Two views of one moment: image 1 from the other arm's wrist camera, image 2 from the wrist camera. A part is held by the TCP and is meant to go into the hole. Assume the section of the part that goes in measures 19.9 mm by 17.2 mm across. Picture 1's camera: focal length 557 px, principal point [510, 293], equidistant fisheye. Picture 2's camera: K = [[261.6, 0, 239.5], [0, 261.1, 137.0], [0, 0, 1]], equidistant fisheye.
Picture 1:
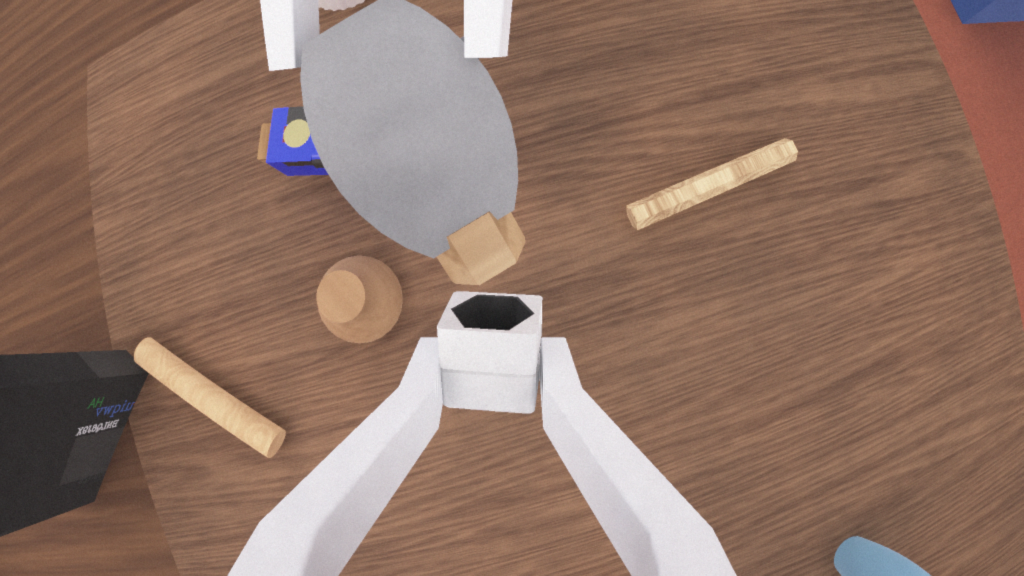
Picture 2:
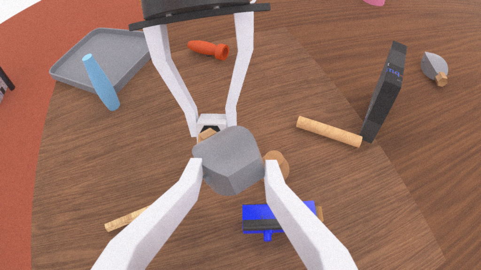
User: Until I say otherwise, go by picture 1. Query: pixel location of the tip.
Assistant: [490, 263]
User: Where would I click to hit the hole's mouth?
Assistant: [492, 311]
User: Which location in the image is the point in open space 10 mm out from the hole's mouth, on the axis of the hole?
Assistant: [491, 274]
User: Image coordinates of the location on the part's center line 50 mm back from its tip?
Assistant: [378, 74]
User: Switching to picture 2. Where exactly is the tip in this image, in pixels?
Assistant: [208, 140]
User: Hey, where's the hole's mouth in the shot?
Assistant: [211, 136]
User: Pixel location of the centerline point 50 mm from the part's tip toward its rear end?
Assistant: [237, 166]
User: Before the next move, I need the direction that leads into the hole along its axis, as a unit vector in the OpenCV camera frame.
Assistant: [0.02, -0.44, 0.90]
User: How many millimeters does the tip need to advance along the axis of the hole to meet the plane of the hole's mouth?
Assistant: 14.5 mm
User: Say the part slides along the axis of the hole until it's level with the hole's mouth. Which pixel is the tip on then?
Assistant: [210, 131]
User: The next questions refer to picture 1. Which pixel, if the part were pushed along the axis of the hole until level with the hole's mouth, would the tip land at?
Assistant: [491, 318]
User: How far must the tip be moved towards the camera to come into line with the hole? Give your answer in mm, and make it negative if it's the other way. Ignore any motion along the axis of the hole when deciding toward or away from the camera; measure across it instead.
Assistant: -3.6
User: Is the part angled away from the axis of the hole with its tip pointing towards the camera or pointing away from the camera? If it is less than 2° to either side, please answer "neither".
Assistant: neither
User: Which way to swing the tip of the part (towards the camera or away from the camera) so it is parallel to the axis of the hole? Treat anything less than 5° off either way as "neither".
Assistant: neither
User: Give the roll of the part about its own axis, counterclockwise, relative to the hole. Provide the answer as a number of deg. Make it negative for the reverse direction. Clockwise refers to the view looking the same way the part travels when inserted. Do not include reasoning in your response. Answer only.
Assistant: 21
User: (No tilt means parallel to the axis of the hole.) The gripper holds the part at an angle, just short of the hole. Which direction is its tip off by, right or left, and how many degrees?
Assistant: Right, 28 degrees
